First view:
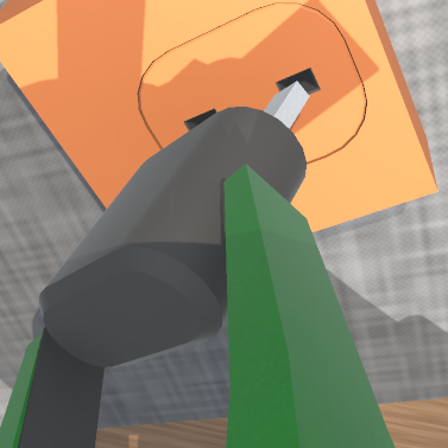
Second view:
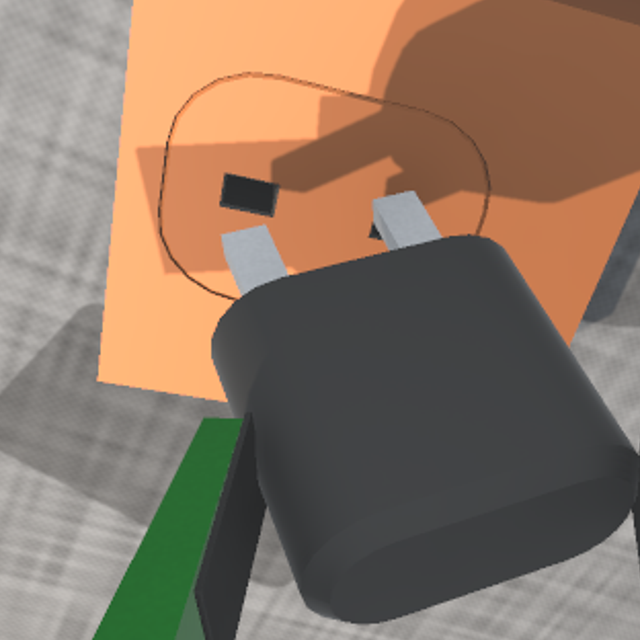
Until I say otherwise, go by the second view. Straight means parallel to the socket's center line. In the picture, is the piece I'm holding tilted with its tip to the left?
Yes

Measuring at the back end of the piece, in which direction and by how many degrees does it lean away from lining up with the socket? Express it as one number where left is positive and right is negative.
-18°

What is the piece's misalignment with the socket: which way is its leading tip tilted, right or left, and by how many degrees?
Left, 18 degrees

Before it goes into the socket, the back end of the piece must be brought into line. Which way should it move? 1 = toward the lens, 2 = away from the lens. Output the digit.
1

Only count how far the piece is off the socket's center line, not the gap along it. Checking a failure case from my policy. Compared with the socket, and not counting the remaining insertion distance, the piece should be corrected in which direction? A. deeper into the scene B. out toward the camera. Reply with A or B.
A

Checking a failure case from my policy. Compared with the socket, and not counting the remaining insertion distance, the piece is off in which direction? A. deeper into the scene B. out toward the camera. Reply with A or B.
B

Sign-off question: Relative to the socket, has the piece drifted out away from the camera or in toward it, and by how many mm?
In toward the camera, 1.1 mm

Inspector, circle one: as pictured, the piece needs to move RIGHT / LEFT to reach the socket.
Right

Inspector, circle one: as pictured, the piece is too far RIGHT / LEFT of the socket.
Left

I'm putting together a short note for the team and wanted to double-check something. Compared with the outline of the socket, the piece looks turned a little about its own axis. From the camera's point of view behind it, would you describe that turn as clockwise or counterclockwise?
Counterclockwise

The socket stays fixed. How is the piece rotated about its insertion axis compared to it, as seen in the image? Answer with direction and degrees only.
counterclockwise 17 degrees

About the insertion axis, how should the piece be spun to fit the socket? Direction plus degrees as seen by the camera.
CW 17°
